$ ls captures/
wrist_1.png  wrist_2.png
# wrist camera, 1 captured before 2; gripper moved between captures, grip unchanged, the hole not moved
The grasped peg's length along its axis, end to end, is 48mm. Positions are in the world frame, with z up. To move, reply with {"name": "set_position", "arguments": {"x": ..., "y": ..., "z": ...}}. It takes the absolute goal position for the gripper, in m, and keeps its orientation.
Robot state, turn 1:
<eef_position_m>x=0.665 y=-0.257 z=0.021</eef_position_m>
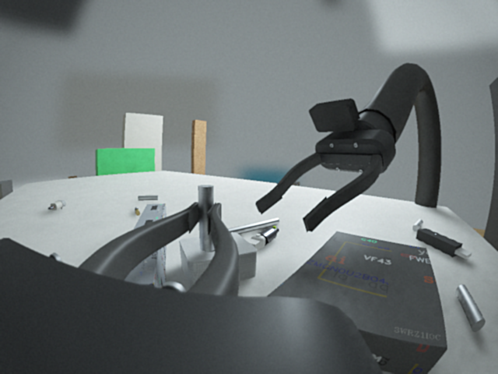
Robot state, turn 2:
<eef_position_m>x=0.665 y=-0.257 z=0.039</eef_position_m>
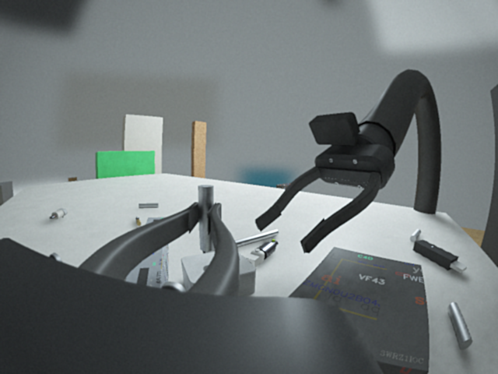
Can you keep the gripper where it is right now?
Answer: {"name": "set_position", "arguments": {"x": 0.665, "y": -0.257, "z": 0.039}}
